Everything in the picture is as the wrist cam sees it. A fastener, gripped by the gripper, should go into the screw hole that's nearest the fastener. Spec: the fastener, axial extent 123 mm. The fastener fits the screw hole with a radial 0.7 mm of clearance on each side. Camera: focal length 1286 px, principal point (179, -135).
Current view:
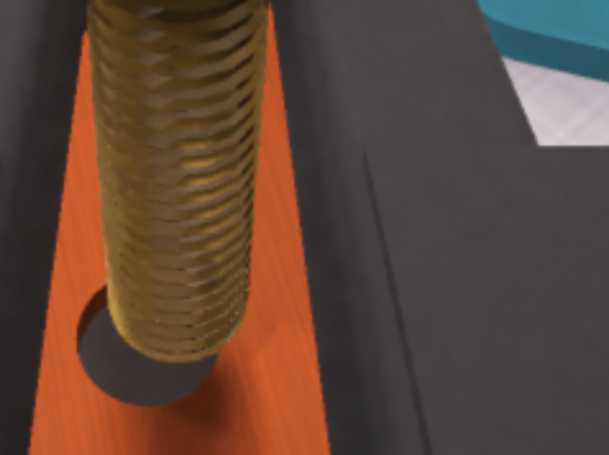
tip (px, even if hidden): (178, 299)
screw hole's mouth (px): (148, 335)
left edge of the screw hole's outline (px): (76, 337)
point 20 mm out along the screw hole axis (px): (146, 262)
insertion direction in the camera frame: [0.00, 0.74, 0.67]
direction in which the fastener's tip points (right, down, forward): [0.00, 0.74, 0.67]
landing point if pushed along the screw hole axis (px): (178, 347)
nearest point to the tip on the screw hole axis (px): (147, 286)
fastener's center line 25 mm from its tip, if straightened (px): (178, 196)
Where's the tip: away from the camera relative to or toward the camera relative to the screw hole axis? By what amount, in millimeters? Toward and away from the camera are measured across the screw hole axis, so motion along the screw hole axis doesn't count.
2.0 mm toward
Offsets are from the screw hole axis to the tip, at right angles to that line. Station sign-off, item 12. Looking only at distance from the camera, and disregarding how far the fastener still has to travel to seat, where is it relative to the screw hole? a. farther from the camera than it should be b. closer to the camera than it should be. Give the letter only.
b
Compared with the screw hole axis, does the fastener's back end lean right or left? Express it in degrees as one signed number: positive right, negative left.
0
